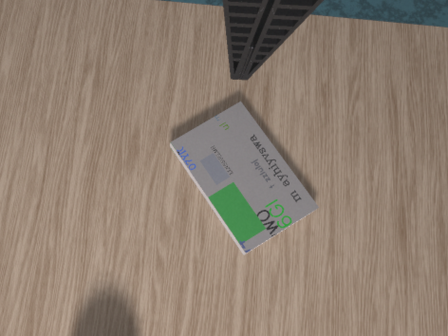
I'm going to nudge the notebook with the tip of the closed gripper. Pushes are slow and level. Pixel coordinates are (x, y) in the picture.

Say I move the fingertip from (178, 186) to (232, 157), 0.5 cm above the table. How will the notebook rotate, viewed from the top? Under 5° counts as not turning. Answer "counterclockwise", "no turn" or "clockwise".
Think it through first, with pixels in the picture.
In the picture, it goes mostly right.
The center of mass is at (242, 176).
The push's line passes above the center of mass.
Pushing right, above the center of mass, turns it clockwise.
Answer: clockwise
